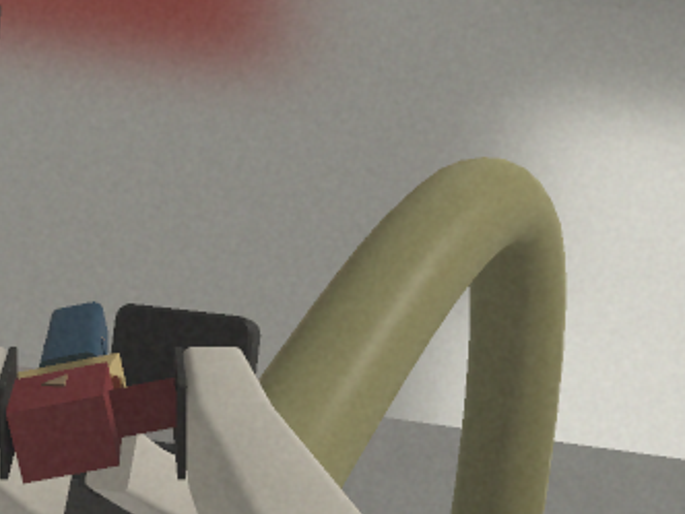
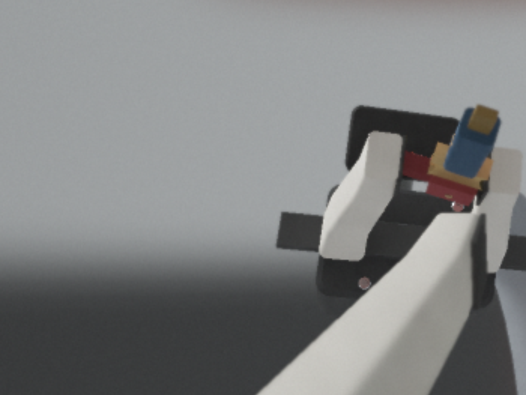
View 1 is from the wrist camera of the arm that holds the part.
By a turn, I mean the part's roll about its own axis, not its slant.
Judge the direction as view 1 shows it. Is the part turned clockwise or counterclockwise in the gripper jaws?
counterclockwise
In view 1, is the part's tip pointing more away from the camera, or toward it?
away
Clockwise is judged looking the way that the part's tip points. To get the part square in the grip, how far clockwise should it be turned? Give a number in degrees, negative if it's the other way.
11.5
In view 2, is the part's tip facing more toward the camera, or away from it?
toward
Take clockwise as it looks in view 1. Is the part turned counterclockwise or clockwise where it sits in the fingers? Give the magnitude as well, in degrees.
11.5 degrees counterclockwise
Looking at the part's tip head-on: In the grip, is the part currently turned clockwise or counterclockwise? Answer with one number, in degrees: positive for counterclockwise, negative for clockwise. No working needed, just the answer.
-11.5
